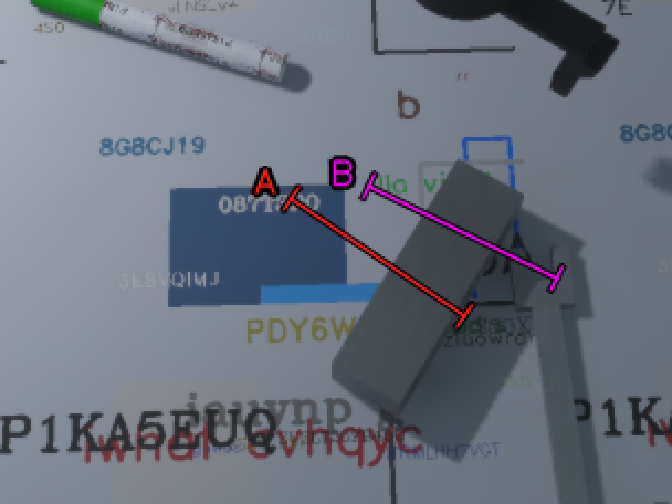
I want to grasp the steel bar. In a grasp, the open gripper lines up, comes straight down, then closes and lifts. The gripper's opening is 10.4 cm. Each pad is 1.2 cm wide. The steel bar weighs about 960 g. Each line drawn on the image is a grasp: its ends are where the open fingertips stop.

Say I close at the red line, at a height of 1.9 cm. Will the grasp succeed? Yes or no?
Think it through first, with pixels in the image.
Open fingertips: (290, 198) and (464, 315)
Way in: clear.
The fingers overlap it by 0.8 cm from their tips.
Width at the pads: 3.7 cm
Once gripped, the pads press on it head-on.
Weight: about 960 g
Center of mass: (428, 285), 0.4 cm horizontally from the middle of where it's gripped
The pads can hold that.
Answer: Yes
